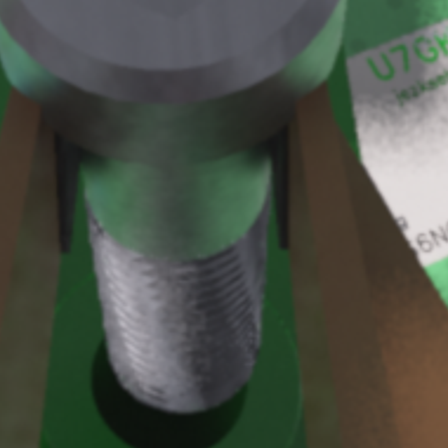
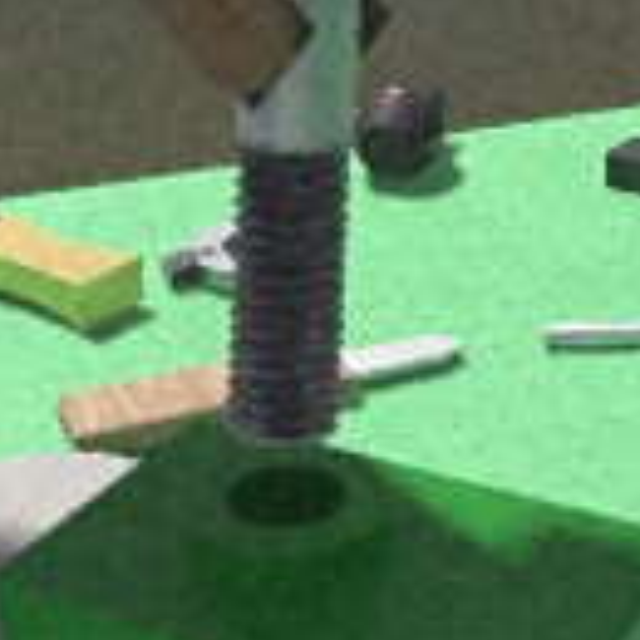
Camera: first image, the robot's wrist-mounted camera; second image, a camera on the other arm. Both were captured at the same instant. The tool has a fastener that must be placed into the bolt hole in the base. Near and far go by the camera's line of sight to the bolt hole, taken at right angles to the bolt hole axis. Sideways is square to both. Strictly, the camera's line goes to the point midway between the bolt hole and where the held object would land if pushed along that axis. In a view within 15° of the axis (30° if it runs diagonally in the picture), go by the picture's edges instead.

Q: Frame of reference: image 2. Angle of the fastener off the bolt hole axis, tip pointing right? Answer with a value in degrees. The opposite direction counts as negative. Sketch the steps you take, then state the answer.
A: Tip at (282, 427)
50 mm back along its center line: (296, 70)
If it were straight, that would be at (259, 83)
The difference has a component of 37.9 px right
At about 7.75 px/mm, that's 37.9 / 7.75 = 4.9 mm
Its tail end leans asin(4.9 / 50) = 6° that way, so its tip points left
Answer: -6
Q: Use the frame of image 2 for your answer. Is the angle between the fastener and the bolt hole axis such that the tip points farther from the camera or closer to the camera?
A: closer
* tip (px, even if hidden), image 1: (184, 341)
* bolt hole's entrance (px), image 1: (169, 380)
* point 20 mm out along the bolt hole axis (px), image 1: (195, 315)
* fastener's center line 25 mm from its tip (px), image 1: (180, 248)
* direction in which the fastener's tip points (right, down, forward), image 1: [0.00, 0.49, 0.87]
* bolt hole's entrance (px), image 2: (286, 495)
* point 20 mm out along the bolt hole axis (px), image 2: (276, 369)
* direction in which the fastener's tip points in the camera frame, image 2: [-0.05, 0.97, 0.23]
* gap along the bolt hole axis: 11.2 mm
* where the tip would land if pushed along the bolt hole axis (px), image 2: (287, 496)
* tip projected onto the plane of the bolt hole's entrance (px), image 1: (170, 376)
